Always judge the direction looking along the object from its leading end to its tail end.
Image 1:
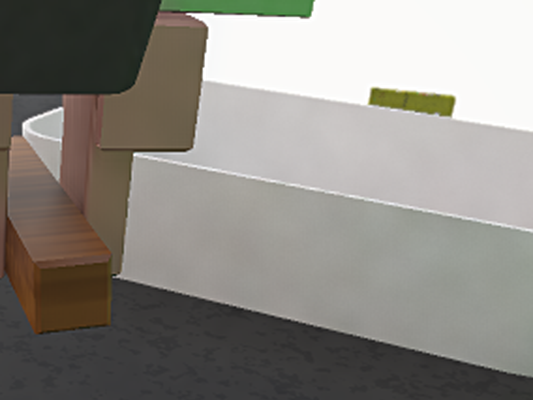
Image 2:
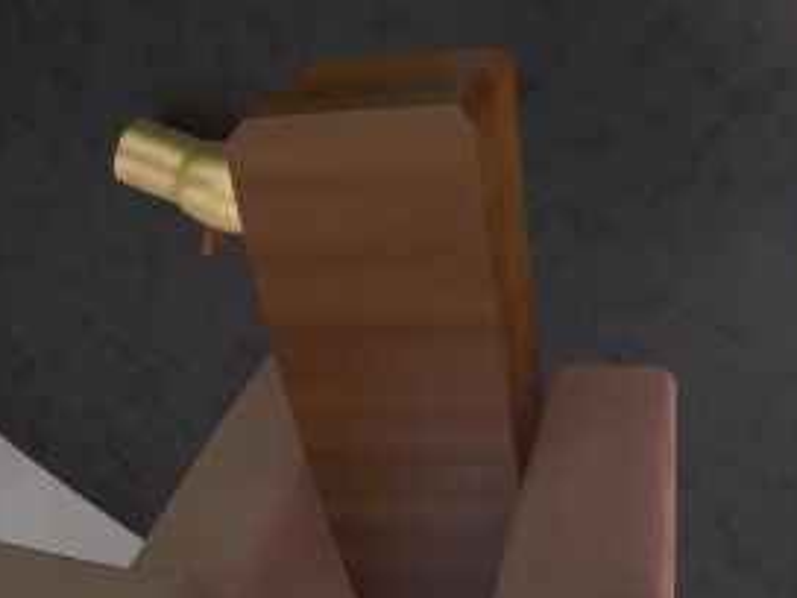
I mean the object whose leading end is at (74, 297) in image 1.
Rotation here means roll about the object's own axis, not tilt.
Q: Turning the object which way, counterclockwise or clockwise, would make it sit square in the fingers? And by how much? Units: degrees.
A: clockwise, 4.5°
